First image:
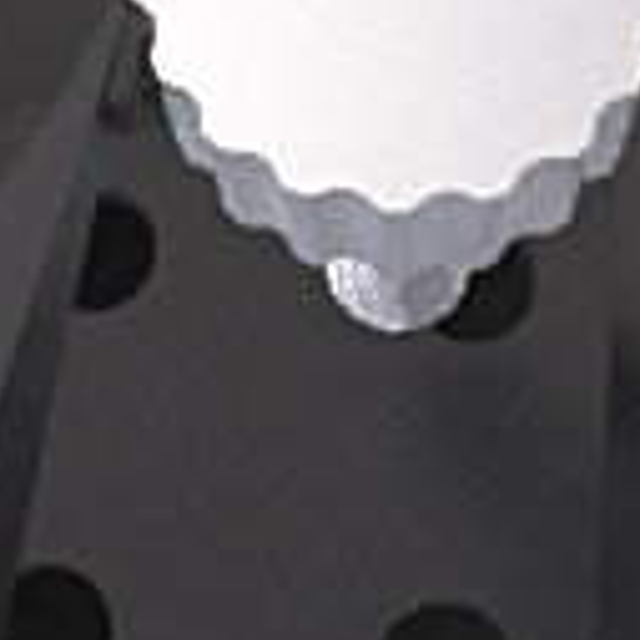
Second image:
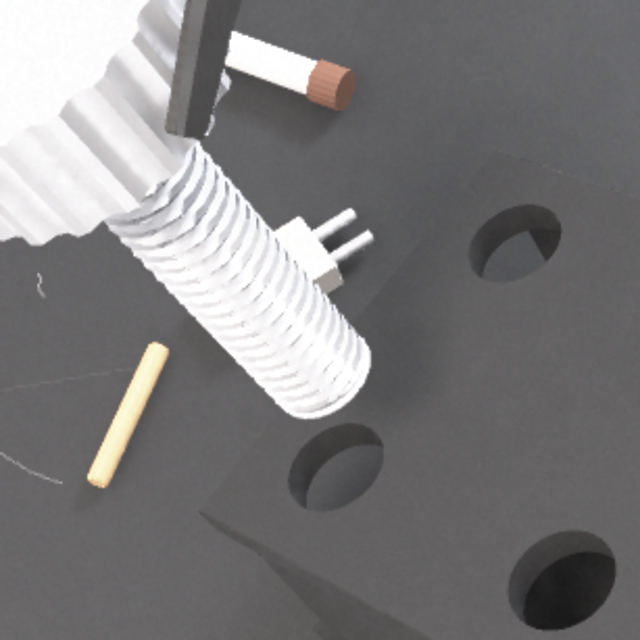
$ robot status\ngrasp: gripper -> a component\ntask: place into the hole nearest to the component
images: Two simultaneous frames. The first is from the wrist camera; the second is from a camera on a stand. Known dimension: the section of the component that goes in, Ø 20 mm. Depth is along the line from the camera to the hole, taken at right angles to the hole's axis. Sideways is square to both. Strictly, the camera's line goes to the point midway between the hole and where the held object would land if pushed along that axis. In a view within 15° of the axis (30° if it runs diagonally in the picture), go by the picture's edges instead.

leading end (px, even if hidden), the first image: [399, 264]
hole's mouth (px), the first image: [472, 278]
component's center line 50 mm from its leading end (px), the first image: [401, 128]
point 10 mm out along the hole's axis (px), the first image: [474, 262]
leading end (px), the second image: [325, 376]
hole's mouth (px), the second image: [335, 466]
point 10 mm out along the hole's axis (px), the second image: [312, 438]
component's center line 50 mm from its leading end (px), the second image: [172, 206]
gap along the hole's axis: 28.7 mm
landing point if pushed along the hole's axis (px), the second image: [391, 461]
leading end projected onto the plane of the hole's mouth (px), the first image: [400, 311]
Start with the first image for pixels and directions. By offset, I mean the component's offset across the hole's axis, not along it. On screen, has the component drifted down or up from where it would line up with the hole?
Down
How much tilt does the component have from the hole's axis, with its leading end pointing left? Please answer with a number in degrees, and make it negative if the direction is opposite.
1
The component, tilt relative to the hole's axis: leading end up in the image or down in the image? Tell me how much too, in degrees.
down, 3°
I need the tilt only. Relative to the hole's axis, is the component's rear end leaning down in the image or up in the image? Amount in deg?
up, 3°
